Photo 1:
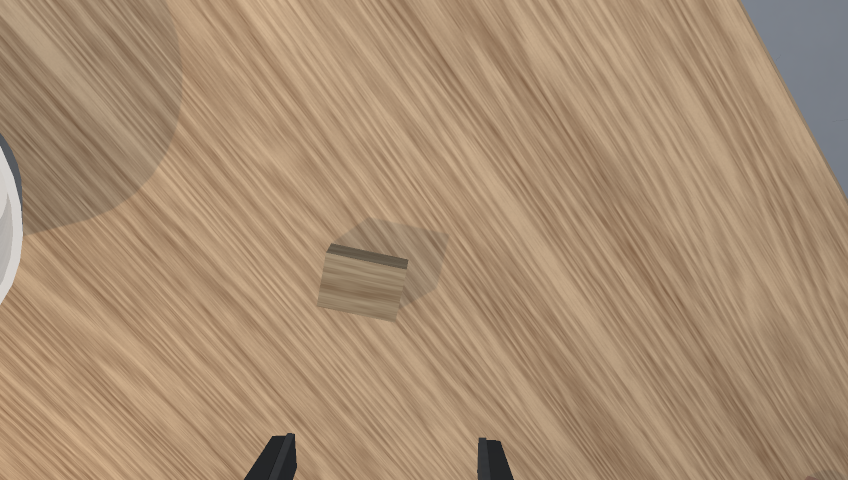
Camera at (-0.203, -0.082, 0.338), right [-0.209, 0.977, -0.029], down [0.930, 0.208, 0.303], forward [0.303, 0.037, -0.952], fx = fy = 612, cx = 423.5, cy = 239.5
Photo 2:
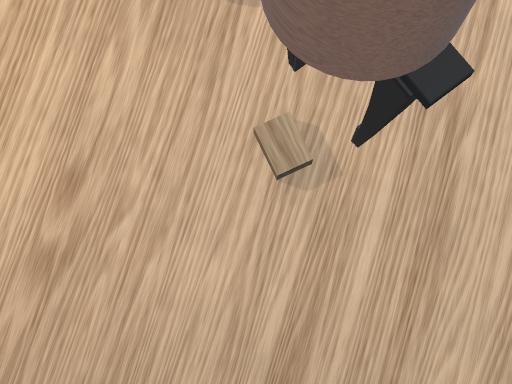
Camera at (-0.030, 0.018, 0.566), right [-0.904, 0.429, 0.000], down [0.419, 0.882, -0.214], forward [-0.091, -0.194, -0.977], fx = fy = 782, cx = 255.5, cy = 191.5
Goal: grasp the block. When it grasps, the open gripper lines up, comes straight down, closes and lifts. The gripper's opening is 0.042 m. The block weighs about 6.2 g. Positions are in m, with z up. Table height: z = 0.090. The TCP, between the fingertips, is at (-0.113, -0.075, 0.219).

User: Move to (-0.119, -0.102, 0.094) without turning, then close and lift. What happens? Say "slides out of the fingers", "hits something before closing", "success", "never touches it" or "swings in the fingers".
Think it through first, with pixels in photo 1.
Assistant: Open fingertips: (303, 239) and (402, 240)
Their height above the table: 0.004 m
Way in: clear.
The fingers overlap it by 0.008 m from their tips.
They meet a corner or a slope.
That's too steep for friction to hold.
Answer: slides out of the fingers
